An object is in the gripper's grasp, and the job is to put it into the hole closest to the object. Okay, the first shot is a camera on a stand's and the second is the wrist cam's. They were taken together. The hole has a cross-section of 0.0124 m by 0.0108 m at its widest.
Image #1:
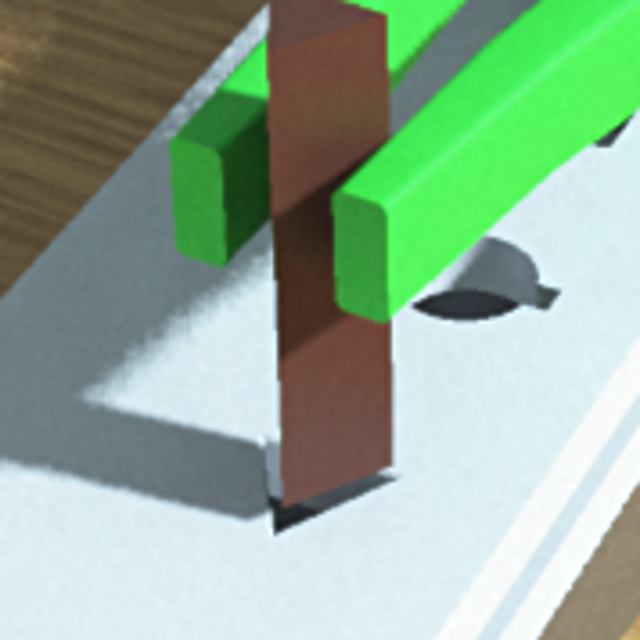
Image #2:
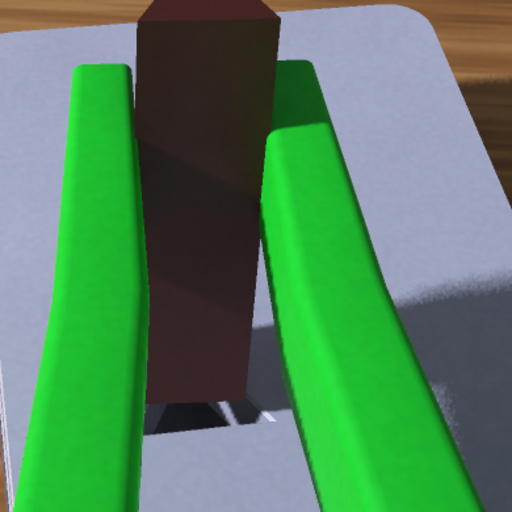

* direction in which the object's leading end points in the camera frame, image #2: [-0.03, 0.78, 0.63]
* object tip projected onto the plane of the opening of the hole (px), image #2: (183, 392)
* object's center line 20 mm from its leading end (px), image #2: (192, 221)
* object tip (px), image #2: (184, 375)
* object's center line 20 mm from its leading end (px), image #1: (315, 271)
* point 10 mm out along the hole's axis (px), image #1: (308, 387)
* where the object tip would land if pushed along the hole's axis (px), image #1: (321, 488)
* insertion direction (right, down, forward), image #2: [-0.04, 0.78, 0.63]

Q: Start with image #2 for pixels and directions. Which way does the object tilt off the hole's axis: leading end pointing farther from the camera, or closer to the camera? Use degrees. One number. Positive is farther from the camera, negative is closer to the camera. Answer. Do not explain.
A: 0.1
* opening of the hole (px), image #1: (311, 481)

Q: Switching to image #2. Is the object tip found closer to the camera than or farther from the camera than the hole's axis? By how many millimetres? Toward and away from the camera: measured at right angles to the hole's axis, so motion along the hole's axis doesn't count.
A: 0.2 mm farther
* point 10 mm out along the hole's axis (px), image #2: (200, 322)
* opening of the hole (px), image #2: (195, 394)
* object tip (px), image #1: (320, 466)

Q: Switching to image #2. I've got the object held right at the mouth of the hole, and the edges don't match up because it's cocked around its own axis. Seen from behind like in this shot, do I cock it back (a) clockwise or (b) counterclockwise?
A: b

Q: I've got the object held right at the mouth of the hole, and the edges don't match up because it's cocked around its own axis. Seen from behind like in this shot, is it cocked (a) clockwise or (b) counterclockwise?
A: a
